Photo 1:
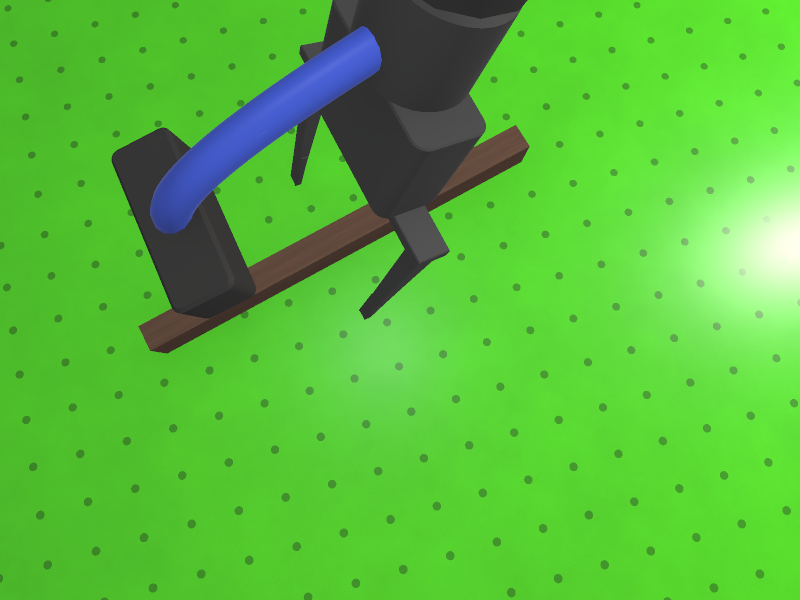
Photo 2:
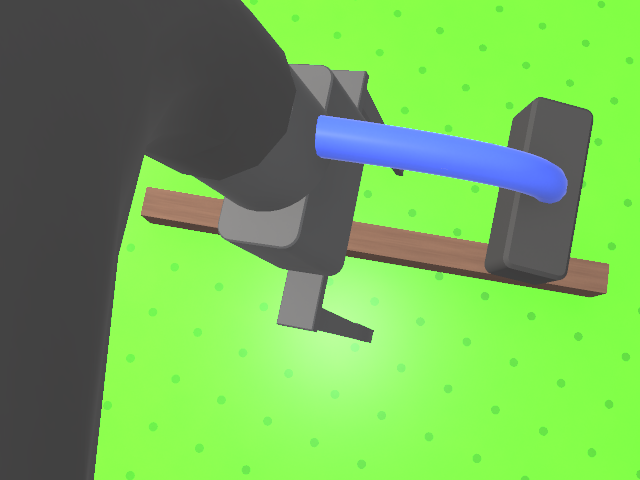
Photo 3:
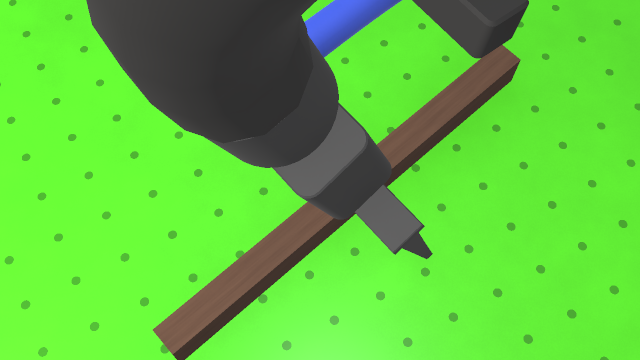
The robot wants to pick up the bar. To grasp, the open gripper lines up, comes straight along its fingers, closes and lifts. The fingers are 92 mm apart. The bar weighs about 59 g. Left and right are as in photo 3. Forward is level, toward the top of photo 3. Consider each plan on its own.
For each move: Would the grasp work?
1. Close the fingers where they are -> Yes
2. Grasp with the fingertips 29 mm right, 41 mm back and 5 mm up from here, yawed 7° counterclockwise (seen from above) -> No
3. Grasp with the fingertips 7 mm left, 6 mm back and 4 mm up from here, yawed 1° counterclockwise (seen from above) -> Yes
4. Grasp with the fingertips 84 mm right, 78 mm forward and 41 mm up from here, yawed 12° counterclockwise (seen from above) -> No
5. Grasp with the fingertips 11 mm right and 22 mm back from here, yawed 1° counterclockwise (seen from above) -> Yes
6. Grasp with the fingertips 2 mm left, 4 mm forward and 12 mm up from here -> Yes
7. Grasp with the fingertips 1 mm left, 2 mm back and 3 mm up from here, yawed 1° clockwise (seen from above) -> Yes
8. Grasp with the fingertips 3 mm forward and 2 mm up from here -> Yes
